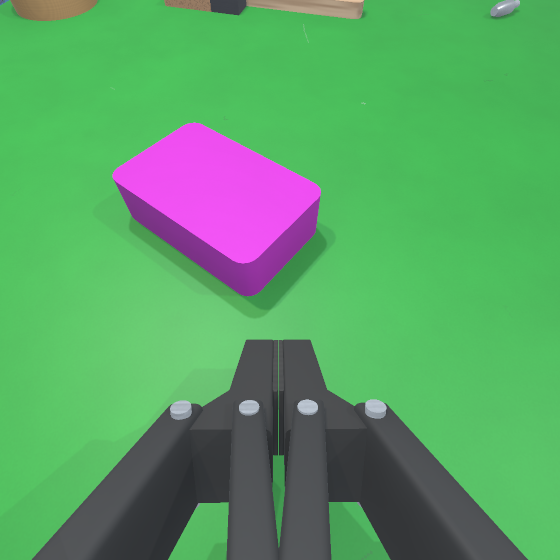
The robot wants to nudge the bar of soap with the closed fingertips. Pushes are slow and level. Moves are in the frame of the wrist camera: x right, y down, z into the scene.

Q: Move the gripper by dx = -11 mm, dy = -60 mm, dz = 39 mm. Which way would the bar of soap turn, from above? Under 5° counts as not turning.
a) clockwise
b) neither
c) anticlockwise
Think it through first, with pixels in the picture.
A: The push goes from (278, 368) to (254, 209).
In the picture, it goes mostly up.
The center of mass is at (218, 202). Projected to the push's height, it's at (216, 189).
The push's line passes right of the center of mass.
Pushing up, right of the center of mass, turns it counterclockwise.
Answer: c

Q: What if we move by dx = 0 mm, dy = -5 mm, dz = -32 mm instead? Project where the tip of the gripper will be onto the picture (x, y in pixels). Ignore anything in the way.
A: (277, 381)
